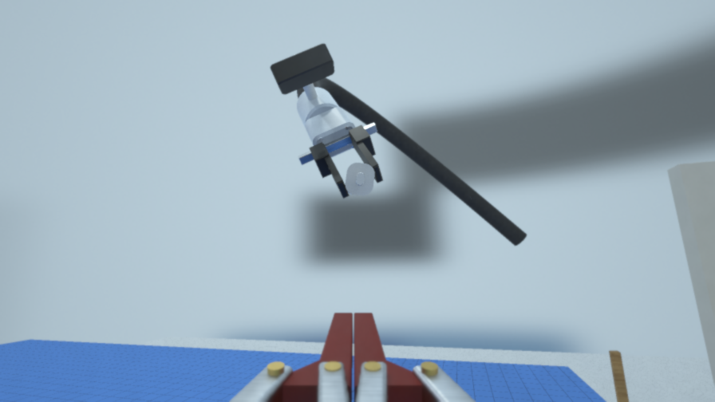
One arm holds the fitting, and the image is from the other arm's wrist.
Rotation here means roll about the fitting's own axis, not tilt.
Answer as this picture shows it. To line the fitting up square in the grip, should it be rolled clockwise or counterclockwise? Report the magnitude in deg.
31 degrees counterclockwise
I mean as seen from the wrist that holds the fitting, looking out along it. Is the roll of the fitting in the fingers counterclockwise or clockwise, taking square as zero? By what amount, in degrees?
31 degrees counterclockwise
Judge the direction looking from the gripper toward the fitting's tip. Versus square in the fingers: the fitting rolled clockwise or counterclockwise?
Counterclockwise
